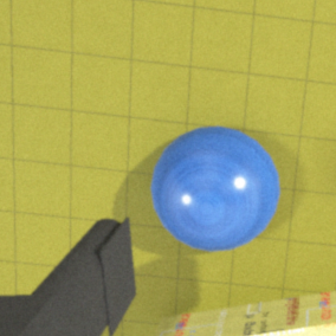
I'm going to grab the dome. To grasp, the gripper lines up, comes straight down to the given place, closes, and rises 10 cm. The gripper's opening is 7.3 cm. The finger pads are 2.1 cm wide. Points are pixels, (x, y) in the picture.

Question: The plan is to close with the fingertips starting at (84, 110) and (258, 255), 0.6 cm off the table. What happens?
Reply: It's held firmly, and lifts cleanly.
